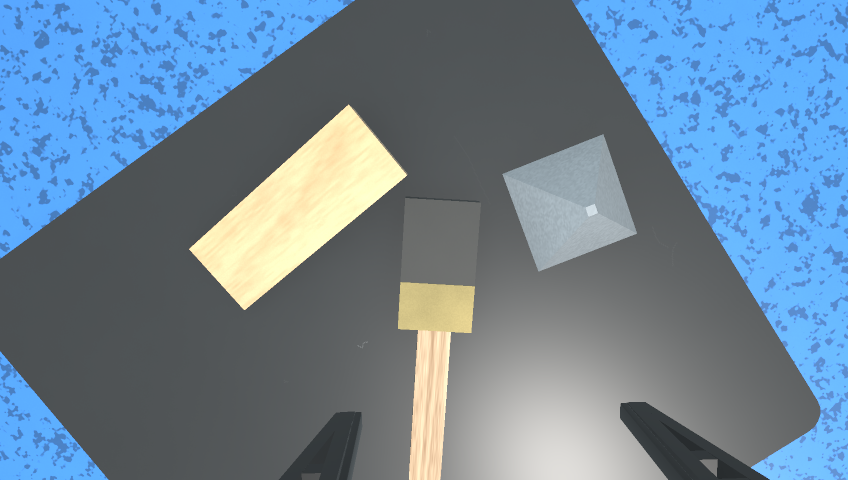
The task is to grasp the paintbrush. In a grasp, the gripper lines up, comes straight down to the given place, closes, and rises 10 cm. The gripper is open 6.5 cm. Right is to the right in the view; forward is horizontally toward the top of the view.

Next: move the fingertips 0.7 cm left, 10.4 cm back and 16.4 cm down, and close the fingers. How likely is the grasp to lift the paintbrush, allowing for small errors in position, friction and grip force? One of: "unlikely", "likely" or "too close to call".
likely

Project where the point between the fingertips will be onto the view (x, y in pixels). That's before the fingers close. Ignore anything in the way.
[437, 454]
